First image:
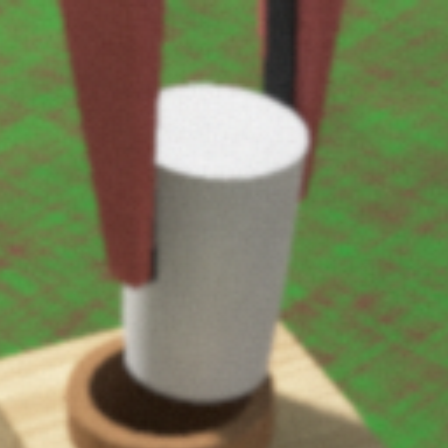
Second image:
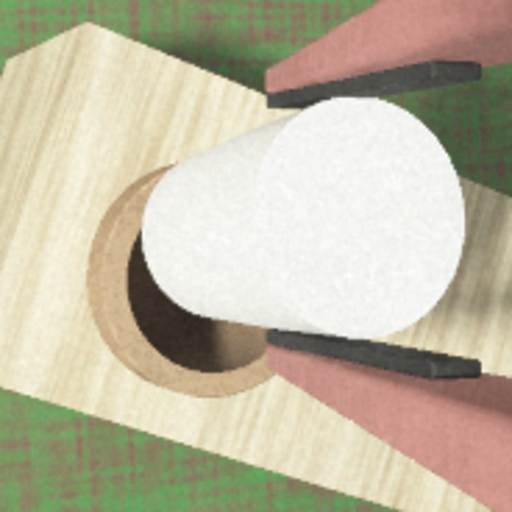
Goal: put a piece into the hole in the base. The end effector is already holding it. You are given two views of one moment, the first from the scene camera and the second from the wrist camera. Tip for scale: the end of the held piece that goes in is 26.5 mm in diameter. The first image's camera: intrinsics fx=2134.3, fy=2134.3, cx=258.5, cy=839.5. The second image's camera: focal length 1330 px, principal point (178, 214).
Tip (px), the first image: (197, 358)
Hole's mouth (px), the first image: (170, 387)
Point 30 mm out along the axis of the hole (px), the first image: (168, 226)
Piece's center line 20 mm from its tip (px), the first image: (206, 251)
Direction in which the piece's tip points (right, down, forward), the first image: [-0.09, 0.69, 0.72]
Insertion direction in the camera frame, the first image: [-0.02, 0.67, 0.74]
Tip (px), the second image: (220, 234)
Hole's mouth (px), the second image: (215, 279)
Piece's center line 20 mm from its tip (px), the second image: (282, 226)
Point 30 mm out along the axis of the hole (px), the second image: (305, 289)
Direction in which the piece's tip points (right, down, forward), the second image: [-0.37, 0.06, 0.93]
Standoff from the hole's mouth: 2 mm
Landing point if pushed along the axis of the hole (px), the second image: (214, 234)
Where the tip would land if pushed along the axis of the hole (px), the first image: (197, 370)
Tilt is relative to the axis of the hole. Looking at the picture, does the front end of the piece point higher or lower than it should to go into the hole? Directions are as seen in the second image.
lower
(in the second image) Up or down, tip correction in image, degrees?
Up 4°
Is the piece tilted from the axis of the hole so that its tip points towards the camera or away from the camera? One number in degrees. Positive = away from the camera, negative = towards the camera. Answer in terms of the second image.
-1
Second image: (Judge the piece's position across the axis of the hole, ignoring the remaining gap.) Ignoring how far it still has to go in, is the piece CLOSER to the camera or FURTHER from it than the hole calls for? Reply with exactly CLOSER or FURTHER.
CLOSER
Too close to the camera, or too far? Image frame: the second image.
Too close.
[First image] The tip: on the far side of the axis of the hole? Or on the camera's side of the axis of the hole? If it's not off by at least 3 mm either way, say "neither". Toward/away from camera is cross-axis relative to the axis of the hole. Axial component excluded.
Far side
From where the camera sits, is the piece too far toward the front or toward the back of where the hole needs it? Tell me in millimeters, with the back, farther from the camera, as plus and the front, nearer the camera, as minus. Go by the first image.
+5 mm
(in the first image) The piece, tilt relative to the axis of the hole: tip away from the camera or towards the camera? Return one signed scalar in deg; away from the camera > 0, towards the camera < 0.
-1
